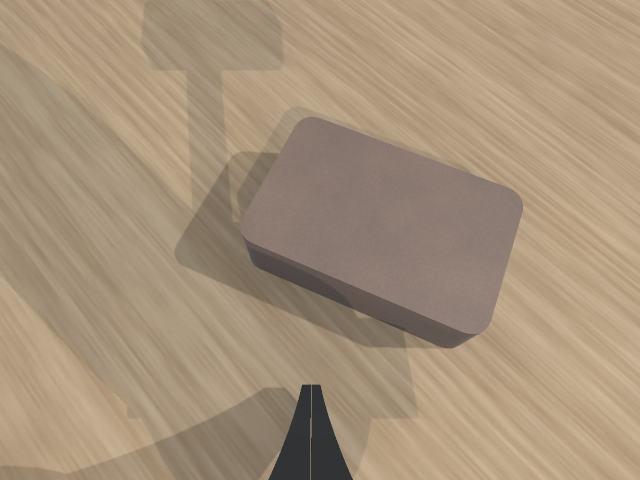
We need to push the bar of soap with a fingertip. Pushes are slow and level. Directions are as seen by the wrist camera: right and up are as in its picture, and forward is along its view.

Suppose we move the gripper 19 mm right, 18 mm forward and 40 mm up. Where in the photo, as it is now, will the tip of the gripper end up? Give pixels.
[364, 274]

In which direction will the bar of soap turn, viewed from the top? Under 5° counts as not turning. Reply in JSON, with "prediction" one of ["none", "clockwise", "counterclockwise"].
{"prediction": "none"}
